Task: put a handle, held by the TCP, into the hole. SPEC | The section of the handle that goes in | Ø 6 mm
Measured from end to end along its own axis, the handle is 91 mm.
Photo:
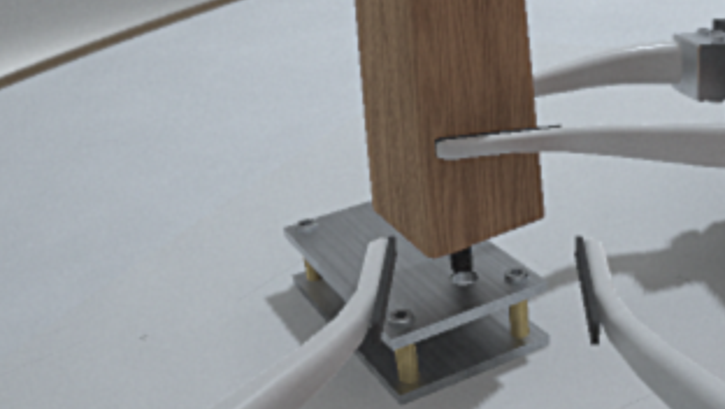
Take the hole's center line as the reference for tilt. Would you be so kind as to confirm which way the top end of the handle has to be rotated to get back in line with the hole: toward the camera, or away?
Away
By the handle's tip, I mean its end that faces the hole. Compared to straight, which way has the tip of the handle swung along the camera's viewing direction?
Away from the camera
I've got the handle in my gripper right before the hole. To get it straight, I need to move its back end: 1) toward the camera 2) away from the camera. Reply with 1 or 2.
2
